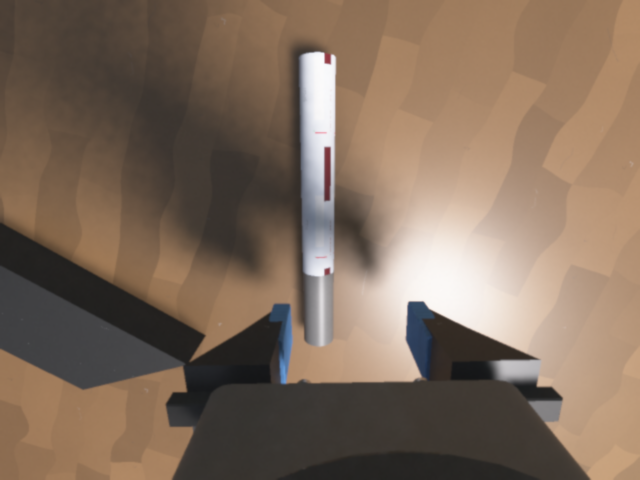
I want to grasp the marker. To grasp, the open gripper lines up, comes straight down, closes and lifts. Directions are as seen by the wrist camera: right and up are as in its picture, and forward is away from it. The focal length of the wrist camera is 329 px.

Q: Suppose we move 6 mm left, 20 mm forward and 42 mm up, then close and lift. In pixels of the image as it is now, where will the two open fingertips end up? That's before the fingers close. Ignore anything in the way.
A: [282, 231] and [383, 229]

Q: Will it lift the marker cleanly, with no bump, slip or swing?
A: Yes

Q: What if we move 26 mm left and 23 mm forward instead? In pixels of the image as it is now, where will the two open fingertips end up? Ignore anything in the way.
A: [246, 312] and [344, 310]

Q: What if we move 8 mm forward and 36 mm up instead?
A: [293, 243] and [401, 241]
